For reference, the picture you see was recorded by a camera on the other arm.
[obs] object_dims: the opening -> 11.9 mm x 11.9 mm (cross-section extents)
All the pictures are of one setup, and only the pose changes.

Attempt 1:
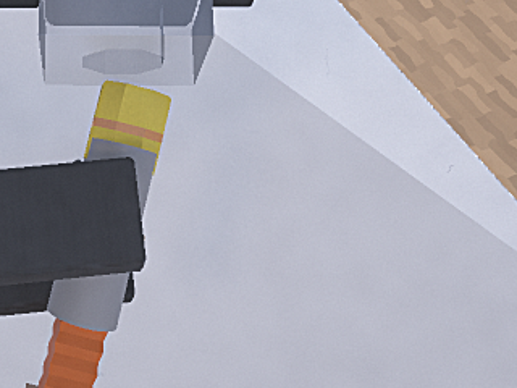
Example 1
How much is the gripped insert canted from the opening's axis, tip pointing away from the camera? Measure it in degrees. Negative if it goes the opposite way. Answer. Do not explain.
-10.3

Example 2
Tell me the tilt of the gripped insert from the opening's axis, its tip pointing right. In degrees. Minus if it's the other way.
14.5

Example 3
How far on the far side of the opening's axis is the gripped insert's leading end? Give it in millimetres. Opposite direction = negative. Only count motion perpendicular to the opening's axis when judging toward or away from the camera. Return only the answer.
3.6

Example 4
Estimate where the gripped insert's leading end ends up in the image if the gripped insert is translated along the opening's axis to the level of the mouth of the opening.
[136, 69]

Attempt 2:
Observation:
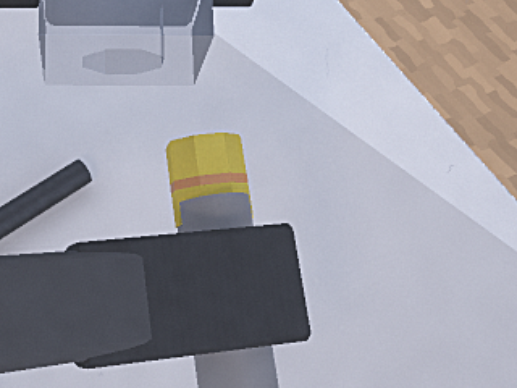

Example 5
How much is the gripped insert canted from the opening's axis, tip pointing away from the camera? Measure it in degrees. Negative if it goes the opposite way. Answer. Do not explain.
-3.7

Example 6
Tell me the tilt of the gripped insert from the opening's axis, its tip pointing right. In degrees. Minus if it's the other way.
-5.7

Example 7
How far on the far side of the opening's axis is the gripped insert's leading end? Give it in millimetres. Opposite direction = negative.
2.1

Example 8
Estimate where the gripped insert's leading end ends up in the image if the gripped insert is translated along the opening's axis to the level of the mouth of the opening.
[198, 64]
